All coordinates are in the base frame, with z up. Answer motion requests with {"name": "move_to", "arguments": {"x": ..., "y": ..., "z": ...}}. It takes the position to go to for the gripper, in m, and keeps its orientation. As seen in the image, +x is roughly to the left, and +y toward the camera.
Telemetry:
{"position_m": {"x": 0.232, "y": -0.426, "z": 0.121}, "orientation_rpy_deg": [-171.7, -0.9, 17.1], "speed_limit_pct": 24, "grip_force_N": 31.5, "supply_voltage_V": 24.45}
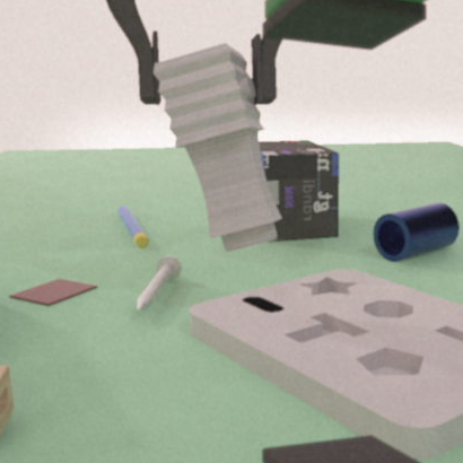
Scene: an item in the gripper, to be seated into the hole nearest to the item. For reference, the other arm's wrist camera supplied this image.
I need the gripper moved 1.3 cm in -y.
{"name": "move_to", "arguments": {"x": 0.232, "y": -0.439, "z": 0.121}}
